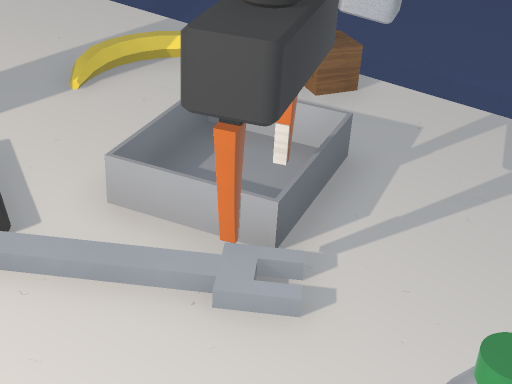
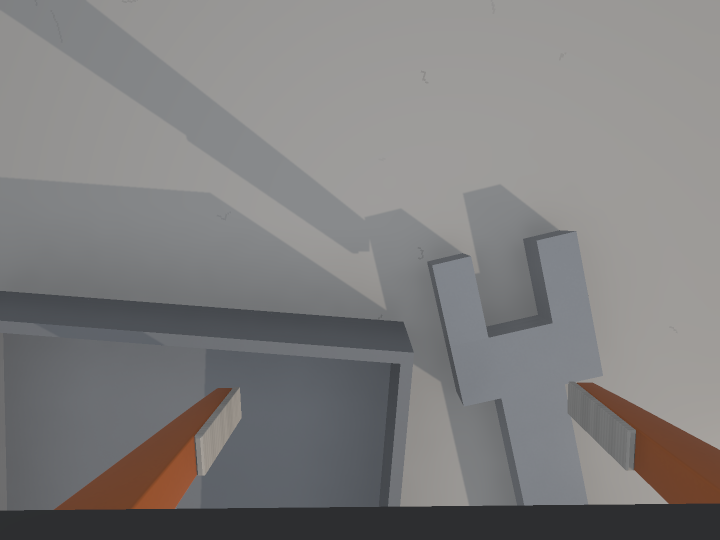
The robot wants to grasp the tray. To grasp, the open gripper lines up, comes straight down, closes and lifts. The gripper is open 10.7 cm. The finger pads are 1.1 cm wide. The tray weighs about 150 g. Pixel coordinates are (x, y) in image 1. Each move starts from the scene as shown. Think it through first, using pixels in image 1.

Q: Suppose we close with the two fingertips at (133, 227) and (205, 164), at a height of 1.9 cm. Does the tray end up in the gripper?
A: Way in: clear.
The fingers overlap it by 2.3 cm from their tips.
Width at the pads: 0.3 cm
Once gripped, the pads press on it head-on.
Weight: about 150 g
Center of mass: (236, 163), 8.5 cm horizontally from the middle of where it's gripped
The pads can hold that.
Answer: Yes

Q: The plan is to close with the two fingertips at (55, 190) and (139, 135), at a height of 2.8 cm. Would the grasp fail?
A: Way in: clear.
Between the pads: nothing. They close 0.5 cm to the side of it.
Answer: Yes
